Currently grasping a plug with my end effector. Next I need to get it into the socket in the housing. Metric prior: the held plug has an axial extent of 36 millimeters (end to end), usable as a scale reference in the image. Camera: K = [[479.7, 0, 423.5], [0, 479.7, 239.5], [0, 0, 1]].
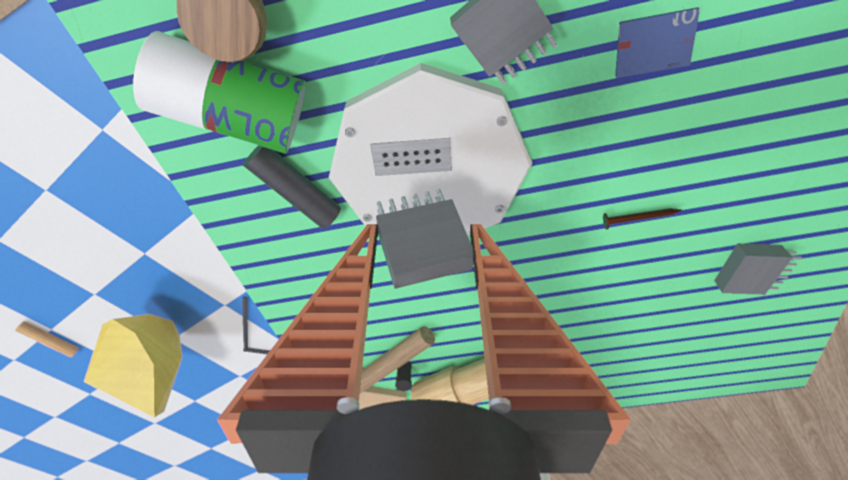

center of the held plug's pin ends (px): (408, 199)
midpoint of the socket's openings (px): (411, 158)
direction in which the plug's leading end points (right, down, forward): [-0.29, -0.81, 0.51]
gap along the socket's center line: 41.7 mm
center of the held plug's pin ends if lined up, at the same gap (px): (409, 210)
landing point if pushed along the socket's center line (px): (411, 148)
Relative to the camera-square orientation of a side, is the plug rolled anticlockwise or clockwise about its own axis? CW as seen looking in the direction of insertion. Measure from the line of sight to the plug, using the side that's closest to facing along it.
clockwise
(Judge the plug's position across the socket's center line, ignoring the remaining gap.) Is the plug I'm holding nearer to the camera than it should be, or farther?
It's nearer than it should be.
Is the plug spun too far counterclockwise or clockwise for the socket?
Clockwise
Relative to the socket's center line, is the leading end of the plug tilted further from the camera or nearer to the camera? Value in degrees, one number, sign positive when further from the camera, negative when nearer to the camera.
-17
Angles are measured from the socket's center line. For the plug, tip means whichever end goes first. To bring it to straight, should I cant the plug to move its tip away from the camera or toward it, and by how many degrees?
Tip away from the camera, 17°
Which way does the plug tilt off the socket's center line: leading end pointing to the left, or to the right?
left
